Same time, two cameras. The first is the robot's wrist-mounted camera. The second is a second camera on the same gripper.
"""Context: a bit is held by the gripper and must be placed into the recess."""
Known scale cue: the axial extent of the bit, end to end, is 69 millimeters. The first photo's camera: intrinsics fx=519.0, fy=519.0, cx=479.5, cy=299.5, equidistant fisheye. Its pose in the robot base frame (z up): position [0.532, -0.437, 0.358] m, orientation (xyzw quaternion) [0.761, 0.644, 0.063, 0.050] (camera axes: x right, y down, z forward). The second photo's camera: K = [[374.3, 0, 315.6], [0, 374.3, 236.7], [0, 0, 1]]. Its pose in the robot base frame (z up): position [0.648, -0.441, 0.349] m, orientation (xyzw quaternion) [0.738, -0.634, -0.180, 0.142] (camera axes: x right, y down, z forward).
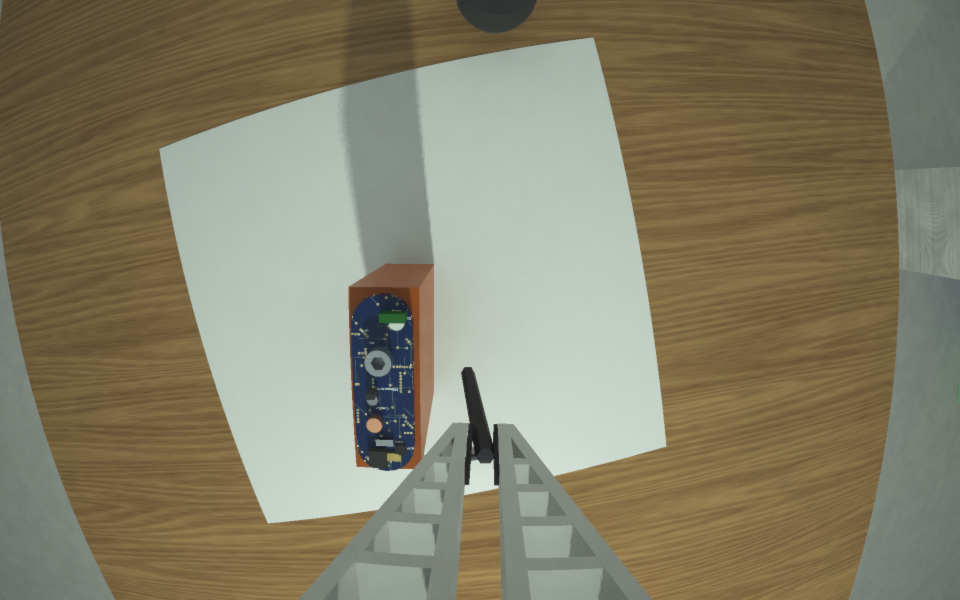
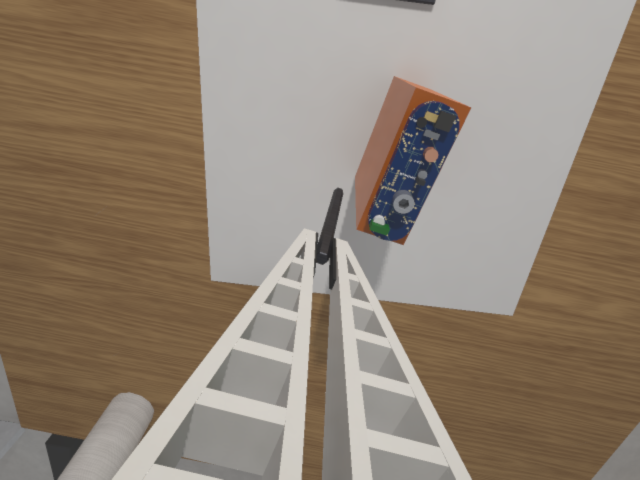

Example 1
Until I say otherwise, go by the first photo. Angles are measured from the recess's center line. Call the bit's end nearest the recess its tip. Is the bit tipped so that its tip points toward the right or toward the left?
Its tip points toward the left.

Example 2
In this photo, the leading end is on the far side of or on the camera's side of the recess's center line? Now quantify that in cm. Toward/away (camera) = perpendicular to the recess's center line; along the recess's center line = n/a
1.02 cm to the camera's side
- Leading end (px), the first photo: [467, 372]
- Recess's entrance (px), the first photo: [377, 363]
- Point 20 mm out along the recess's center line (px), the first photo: [368, 379]
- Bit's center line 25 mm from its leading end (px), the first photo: [472, 395]
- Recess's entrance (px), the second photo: [403, 204]
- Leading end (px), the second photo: [338, 191]
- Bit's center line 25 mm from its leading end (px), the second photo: [333, 210]
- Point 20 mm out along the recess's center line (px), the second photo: [409, 219]
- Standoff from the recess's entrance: 1.25 cm
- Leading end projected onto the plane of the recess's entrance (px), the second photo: [339, 183]
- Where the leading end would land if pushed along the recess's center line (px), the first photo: [467, 363]

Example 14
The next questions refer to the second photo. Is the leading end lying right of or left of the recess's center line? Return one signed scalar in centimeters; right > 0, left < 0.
-3.13
